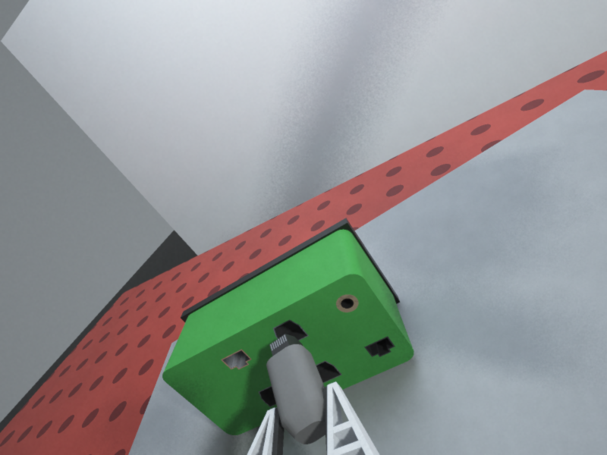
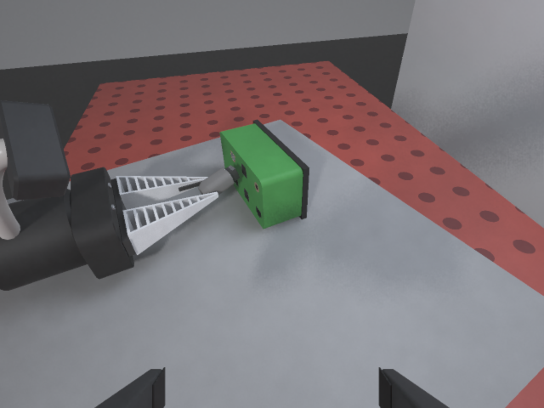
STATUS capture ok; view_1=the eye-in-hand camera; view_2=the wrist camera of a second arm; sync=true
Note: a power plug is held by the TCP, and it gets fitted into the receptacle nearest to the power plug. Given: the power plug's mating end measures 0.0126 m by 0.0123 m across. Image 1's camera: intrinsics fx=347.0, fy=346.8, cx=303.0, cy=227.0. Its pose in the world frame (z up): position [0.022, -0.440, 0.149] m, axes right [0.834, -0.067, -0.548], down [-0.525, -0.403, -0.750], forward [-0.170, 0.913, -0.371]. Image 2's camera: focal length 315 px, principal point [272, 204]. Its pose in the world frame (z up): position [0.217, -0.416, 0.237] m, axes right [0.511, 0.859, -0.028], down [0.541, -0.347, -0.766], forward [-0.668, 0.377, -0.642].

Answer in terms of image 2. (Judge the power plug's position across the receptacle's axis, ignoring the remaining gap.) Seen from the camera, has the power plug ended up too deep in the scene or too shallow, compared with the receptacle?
Too shallow
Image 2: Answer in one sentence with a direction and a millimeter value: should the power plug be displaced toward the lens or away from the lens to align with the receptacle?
It should be displaced 1.0 mm away from the lens.
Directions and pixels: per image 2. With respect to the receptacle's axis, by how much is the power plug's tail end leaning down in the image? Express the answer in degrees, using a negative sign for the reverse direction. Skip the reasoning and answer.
+18
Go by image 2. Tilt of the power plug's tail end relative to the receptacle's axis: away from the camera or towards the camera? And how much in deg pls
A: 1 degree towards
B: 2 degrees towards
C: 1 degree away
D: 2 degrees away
B
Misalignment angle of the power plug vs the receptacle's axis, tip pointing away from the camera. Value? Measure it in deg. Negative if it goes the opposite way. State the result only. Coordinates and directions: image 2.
+2
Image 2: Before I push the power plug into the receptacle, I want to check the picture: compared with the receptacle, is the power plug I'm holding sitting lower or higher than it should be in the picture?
higher
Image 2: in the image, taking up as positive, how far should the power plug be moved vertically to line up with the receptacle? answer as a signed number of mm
-2.4 mm
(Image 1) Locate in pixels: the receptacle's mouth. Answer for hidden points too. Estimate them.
[289, 332]
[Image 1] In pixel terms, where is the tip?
[284, 344]
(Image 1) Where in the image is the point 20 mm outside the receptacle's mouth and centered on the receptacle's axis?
[287, 365]
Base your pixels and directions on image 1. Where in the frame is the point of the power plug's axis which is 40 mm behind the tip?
[311, 428]
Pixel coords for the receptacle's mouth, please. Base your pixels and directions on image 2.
[244, 170]
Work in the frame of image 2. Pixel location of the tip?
[234, 170]
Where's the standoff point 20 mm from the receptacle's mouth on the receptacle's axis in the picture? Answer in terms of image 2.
[226, 175]
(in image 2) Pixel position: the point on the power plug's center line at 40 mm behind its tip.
[203, 192]
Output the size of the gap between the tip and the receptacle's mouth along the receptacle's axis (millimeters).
9.8 mm
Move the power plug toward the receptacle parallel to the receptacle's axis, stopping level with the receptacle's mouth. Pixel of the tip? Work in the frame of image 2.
[243, 168]
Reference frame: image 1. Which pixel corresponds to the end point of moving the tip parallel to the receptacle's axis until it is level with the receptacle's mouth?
[285, 330]
